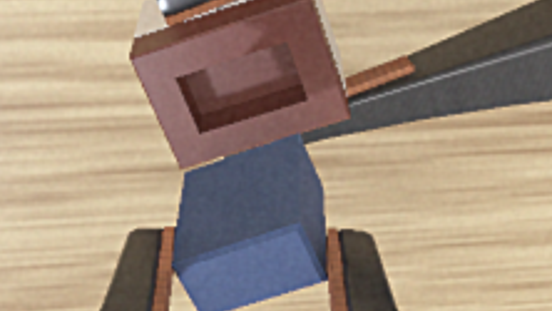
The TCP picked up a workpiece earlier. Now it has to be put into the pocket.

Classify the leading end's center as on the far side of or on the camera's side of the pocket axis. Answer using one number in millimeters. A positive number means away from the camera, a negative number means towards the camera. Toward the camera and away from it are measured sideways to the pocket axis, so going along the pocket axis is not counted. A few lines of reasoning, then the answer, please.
Leading end at (254, 177), pocket at (242, 89)
Gap along the axis ≈ 17.5 mm
Pushed straight in, it lands at (254, 120)
Its miss has a component of 30.5 px away from the camera
Scale that way ≈ 5.58 px/mm
Offset = 30.5 / 5.58 = 5.5 mm
Final answer: 5.5
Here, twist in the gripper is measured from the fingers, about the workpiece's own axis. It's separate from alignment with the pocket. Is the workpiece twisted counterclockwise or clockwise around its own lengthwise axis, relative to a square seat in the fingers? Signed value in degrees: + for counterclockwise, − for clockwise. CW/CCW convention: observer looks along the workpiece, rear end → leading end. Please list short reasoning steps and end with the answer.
Across its leading end, its midline runs from (203, 194) to (306, 159)
Square in the fingers, that would run from (198, 175) to (310, 178)
So it's rolled about 24° counterclockwise
Final answer: 24
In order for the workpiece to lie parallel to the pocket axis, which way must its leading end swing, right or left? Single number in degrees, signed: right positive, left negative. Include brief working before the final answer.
Leading end at (254, 177)
20 mm back along its center line: (250, 260)
If it were straight, that would be at (253, 258)
The difference has a component of 3.9 px left
At about 7.69 px/mm, that's 3.9 / 7.69 = 0.5 mm
Its rear end leans asin(0.5 / 20) = 1° that way, so its leading end points right
Final answer: -1
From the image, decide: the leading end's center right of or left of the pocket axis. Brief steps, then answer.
Leading end at (254, 177), pocket at (242, 89)
Gap along the axis ≈ 17.5 mm
Pushed straight in, it lands at (254, 120)
Its miss has a component of 13.3 px right
Scale that way ≈ 6.25 px/mm
Offset = 13.3 / 6.25 = 2.1 mm
Final answer: Right
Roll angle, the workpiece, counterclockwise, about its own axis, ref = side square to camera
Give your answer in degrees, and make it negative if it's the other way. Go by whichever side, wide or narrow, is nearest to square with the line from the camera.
26
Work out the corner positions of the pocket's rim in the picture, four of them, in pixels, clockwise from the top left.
(174, 78), (287, 41), (308, 100), (199, 134)
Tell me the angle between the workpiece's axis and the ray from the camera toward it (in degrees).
33°
